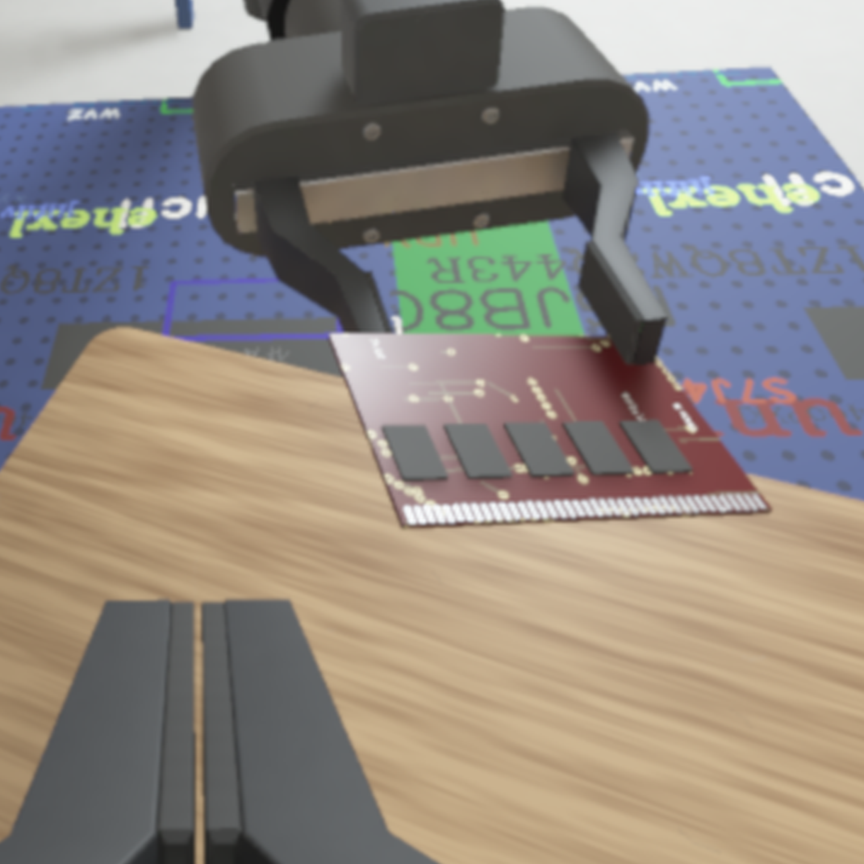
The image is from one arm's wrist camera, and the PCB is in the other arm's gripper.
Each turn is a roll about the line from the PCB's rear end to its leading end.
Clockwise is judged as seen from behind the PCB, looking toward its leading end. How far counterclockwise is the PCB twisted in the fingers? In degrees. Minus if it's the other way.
15
